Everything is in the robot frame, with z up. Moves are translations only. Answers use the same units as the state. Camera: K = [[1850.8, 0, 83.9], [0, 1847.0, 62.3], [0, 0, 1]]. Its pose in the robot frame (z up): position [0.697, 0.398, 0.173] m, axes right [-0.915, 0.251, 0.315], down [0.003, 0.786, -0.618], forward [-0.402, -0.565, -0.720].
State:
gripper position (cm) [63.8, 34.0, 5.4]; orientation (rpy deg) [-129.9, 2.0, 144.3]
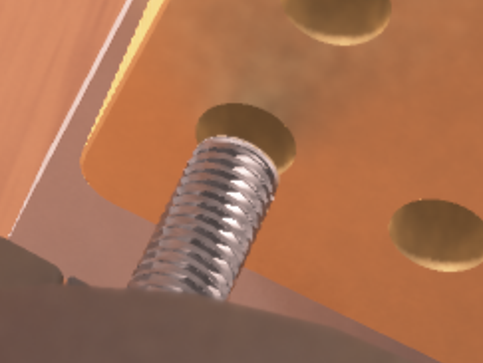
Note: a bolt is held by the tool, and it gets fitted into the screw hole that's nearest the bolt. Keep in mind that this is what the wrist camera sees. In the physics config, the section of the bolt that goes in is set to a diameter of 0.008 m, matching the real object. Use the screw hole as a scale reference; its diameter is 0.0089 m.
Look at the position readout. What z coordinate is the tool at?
5.4 cm

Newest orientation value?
[-129.9, 2.0, 144.3]
